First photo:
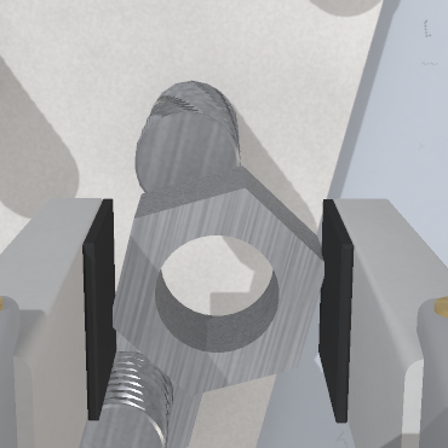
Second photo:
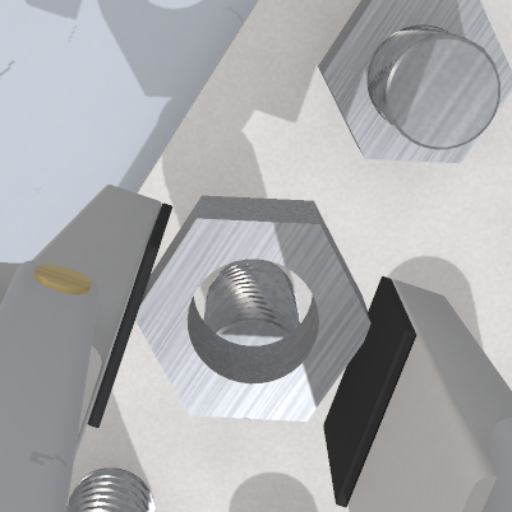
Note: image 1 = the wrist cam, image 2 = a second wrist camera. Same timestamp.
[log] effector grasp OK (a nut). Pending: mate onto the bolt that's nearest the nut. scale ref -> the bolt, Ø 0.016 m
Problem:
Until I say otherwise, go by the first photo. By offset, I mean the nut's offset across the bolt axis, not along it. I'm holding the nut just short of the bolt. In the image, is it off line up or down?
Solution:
down

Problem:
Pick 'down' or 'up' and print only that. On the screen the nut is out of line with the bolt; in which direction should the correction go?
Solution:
up

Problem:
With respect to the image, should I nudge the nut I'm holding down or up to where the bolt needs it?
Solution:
up

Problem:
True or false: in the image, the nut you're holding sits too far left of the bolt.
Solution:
False
